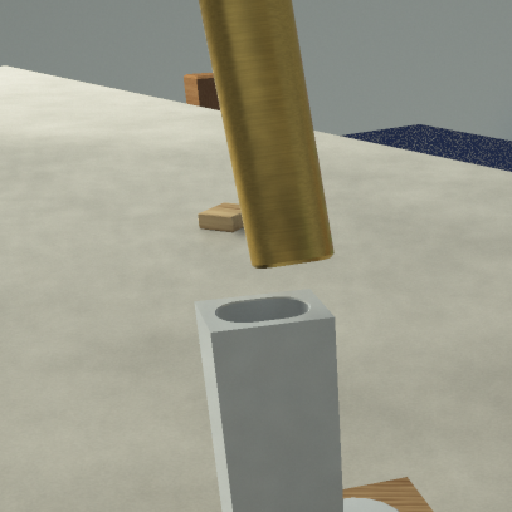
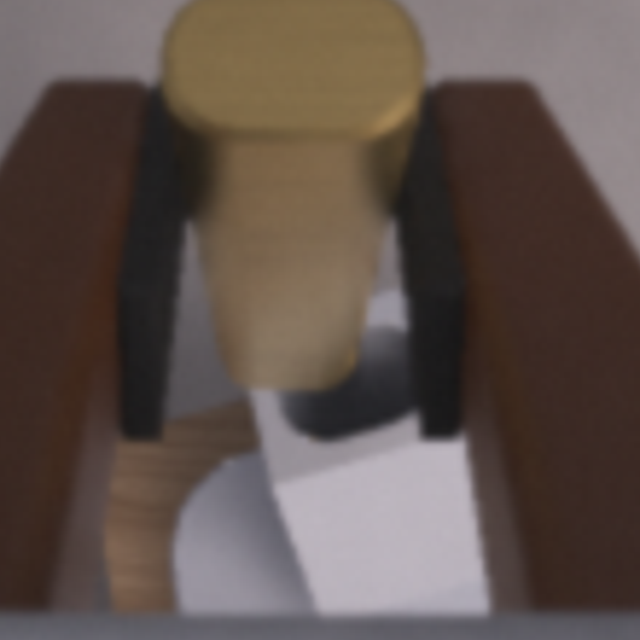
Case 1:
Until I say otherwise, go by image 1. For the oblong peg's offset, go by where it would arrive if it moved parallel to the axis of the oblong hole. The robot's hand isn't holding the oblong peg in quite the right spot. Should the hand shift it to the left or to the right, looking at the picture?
It should shift it to the left.
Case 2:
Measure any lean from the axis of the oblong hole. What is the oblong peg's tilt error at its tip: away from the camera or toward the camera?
The tip is off by 13° toward the camera.
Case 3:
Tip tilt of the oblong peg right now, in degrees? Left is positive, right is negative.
-6°
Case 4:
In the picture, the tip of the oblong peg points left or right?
right
